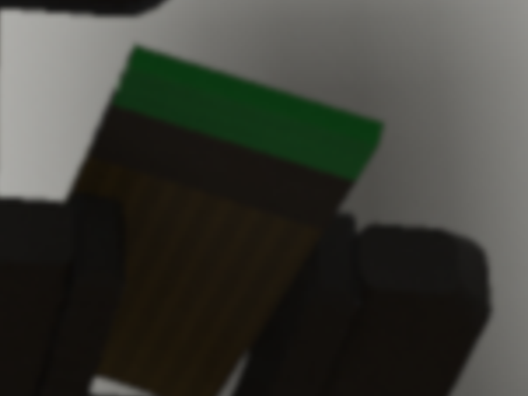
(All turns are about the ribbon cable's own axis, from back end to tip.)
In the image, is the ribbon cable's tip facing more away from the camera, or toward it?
toward
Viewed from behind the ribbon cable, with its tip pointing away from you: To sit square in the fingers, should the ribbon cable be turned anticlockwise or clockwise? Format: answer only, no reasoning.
clockwise
